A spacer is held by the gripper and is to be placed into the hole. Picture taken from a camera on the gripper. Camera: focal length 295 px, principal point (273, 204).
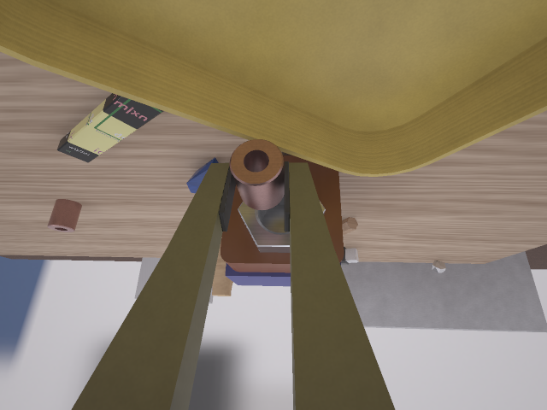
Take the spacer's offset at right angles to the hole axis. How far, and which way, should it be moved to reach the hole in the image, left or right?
6.9 mm right
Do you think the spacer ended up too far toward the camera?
No
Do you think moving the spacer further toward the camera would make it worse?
No
